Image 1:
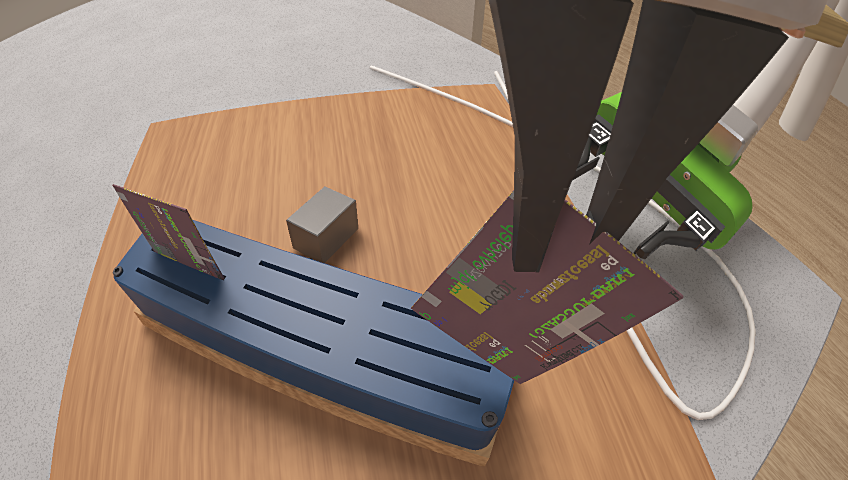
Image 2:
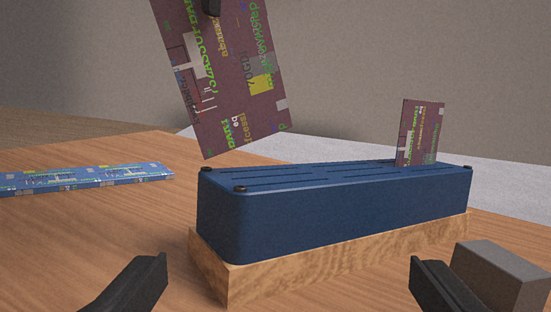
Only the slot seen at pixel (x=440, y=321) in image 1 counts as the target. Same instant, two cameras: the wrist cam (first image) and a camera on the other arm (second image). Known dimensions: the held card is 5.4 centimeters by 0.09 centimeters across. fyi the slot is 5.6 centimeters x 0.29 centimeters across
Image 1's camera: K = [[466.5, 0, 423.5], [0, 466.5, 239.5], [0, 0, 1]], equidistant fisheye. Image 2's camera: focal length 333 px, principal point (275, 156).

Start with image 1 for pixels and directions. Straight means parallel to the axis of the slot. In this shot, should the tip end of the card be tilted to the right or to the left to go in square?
It should be tilted to the right.
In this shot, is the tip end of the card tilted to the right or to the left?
It's tilted to the left.
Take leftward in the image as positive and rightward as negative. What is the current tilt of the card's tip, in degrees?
21.4°
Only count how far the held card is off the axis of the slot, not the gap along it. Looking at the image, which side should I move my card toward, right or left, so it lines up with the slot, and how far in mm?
Left, 13 mm
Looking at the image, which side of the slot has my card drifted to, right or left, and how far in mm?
Right, 13 mm
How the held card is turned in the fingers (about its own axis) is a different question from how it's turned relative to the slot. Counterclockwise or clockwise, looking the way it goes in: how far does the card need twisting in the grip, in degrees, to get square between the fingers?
counterclockwise, 30.8 degrees
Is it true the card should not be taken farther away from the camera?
No
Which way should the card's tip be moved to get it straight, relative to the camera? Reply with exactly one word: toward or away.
toward
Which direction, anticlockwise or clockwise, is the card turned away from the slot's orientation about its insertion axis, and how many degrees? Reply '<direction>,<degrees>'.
clockwise,8.9
